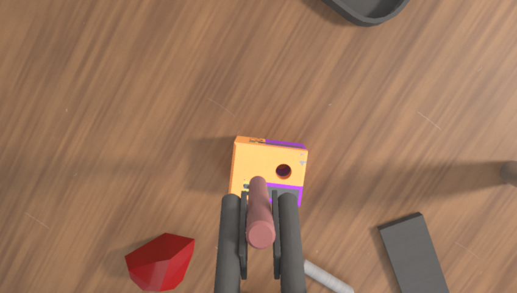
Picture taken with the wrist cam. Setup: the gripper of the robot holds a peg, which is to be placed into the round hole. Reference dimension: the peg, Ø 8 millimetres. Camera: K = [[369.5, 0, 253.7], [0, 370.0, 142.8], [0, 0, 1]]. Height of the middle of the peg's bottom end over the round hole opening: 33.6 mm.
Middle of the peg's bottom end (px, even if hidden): (257, 184)
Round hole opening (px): (283, 171)
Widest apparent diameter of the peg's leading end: 14 px
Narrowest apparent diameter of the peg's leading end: 14 px
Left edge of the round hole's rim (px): (275, 171)
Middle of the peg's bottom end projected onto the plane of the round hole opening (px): (258, 167)
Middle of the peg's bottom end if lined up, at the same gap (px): (287, 188)
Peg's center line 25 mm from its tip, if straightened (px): (257, 201)
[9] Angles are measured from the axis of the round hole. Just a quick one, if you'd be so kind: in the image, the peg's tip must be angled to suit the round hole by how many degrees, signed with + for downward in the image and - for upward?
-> -4°
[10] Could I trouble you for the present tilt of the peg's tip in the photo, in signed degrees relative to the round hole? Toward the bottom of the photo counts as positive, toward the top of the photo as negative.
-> +4°
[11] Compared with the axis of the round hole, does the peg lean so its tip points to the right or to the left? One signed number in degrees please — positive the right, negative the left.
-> -1
